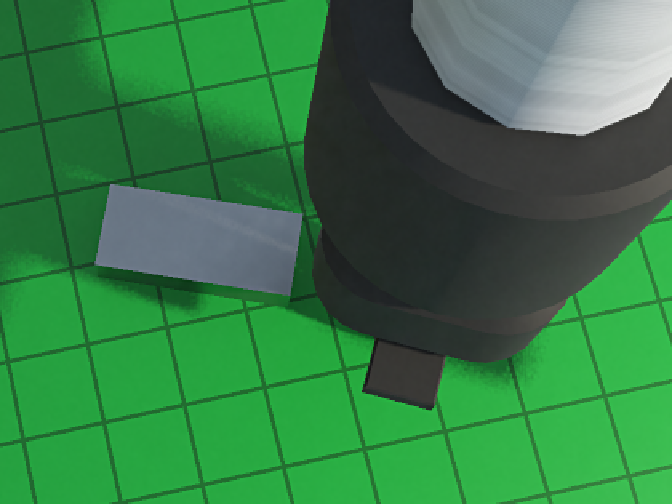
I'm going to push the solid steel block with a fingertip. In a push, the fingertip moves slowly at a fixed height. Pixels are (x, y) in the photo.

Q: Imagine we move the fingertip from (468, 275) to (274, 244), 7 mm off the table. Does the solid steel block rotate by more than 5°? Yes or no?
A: No
